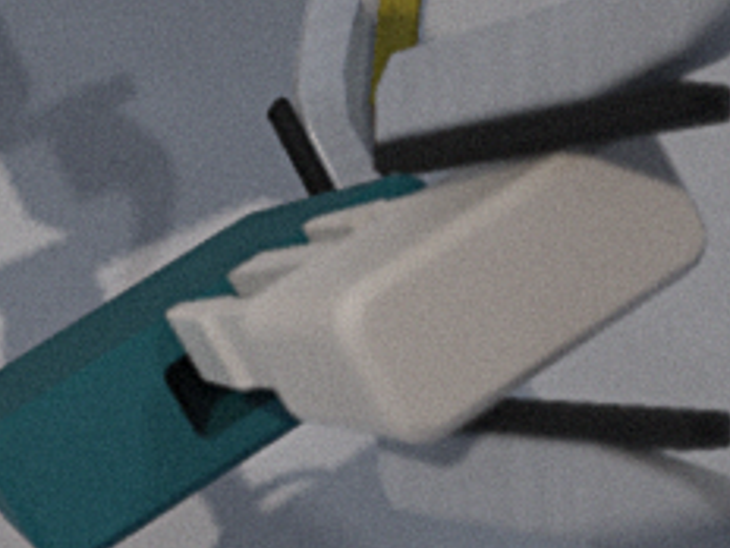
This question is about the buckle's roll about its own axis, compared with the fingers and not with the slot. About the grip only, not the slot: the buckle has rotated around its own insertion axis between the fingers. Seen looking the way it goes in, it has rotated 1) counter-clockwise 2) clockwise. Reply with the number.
1

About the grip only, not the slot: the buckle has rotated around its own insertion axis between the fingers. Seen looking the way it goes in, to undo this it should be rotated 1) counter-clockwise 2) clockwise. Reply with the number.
2

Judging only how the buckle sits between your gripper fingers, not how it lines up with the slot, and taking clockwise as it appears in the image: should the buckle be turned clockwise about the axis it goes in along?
Yes

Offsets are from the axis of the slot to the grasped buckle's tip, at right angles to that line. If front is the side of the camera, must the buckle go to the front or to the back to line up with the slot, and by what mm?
To the back, 1.7 mm.

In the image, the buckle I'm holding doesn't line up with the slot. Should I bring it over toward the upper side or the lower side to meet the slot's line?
lower

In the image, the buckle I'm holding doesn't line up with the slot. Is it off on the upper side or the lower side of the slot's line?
upper
